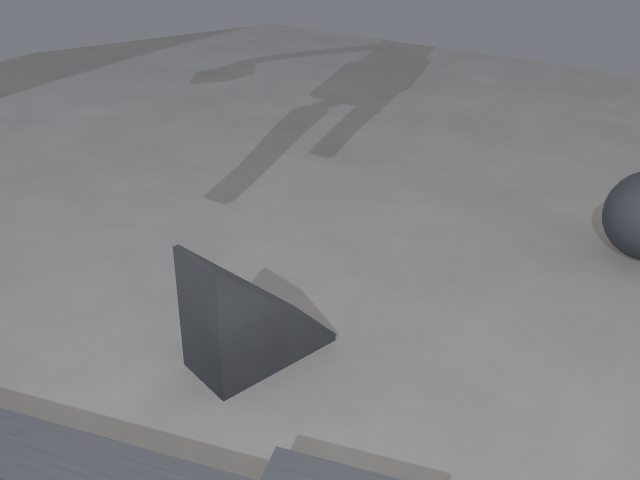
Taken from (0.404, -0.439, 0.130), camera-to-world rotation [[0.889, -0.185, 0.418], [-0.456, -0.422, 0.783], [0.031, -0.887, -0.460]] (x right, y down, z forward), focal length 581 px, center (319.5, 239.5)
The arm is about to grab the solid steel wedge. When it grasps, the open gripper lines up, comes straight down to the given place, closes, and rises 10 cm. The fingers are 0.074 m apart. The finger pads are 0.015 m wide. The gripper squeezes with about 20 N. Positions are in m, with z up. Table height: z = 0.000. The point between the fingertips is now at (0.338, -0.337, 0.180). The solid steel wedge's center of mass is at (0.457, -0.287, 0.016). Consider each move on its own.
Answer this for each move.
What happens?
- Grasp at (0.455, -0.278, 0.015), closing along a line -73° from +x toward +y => It's held firmly, and lifts cleanly.
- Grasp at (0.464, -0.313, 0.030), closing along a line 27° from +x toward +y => The fingers miss it, and close on air.
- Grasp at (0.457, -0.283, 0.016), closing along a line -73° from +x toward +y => It's held firmly, and lifts cleanly.
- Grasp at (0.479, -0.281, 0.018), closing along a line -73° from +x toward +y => A finger catches its edge, and pushes it aside.
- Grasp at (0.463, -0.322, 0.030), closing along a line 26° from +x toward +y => The fingers miss it, and close on air.
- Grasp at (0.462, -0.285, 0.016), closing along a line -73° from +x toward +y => It's held firmly, and lifts cleanly.
